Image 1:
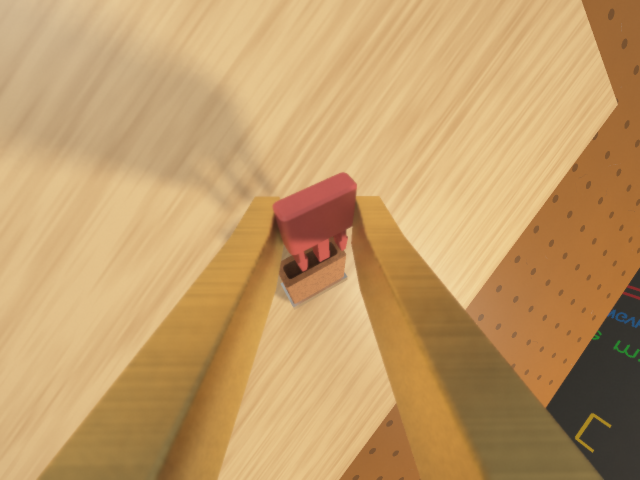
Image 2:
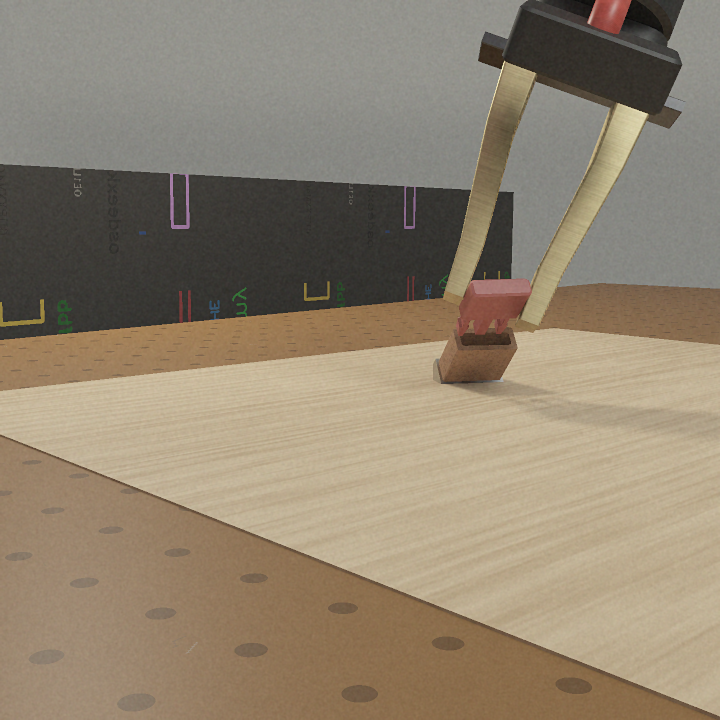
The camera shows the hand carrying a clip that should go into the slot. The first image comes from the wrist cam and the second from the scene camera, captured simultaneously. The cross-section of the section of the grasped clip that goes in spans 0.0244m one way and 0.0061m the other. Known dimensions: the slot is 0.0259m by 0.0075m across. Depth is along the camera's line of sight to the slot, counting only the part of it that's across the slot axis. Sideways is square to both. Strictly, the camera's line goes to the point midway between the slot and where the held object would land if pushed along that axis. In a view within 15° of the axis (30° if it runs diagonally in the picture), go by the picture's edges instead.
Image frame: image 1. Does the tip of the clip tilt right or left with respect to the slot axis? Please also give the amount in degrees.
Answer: 0°
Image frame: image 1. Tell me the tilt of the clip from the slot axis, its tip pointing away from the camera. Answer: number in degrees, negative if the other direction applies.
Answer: -6
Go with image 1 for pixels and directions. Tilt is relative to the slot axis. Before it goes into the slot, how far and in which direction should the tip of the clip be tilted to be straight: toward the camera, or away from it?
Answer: 6° away from the camera
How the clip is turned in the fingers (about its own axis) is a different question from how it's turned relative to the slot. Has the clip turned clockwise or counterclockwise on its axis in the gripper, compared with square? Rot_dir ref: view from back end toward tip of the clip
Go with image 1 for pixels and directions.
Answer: Counterclockwise
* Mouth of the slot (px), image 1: (310, 259)
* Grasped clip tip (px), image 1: (321, 254)
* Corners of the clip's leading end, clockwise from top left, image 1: (296, 260), (338, 238), (346, 248), (302, 271)
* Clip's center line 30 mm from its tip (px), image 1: (317, 212)
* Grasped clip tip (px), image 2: (478, 329)
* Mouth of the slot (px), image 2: (485, 338)
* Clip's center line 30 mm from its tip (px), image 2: (495, 297)
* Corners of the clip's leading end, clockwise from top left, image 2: (455, 325), (498, 323), (501, 334), (458, 335)
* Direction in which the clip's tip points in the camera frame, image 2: [-0.16, 0.46, 0.87]
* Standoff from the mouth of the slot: 5 mm
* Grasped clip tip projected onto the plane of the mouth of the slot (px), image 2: (475, 335)
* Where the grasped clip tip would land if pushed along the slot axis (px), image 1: (321, 259)
